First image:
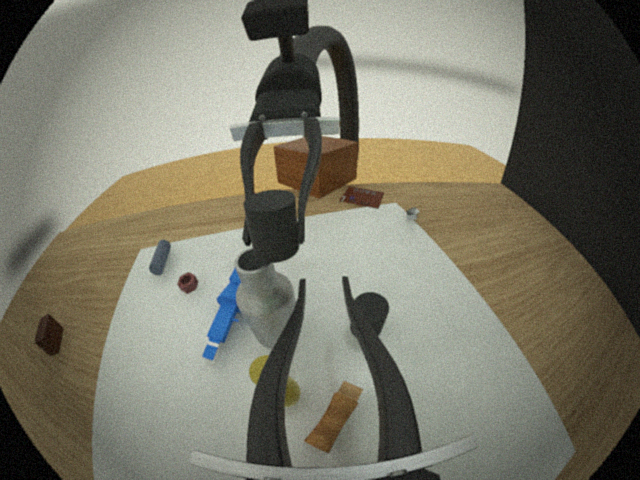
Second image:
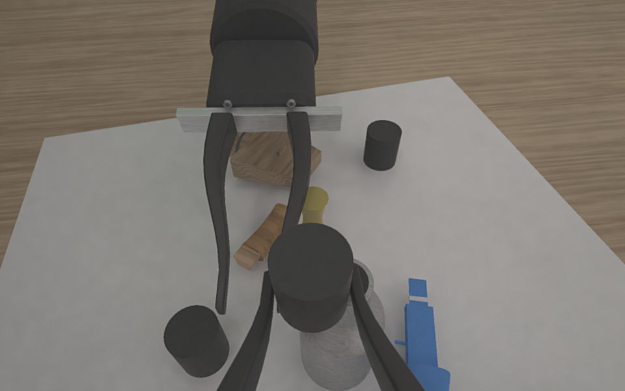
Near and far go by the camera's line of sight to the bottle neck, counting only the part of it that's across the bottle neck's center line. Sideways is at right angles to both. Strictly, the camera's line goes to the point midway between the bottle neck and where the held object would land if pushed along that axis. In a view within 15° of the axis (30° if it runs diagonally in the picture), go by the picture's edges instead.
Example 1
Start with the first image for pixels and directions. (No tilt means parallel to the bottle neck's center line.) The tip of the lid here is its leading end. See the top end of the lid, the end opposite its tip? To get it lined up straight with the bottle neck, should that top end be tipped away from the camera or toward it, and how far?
Toward the camera, 4 degrees.

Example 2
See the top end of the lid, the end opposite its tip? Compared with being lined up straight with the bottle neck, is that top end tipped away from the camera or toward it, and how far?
Away from the camera, 4 degrees.

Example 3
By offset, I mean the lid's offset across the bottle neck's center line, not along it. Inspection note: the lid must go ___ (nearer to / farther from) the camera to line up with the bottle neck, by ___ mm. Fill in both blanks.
Nearer to, 2.4 mm

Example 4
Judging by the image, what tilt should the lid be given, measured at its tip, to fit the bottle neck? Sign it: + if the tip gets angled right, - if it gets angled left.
2°

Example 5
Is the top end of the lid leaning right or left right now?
Right

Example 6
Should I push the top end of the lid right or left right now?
Left

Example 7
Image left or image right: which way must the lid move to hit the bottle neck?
Image left

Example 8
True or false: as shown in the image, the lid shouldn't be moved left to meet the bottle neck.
False
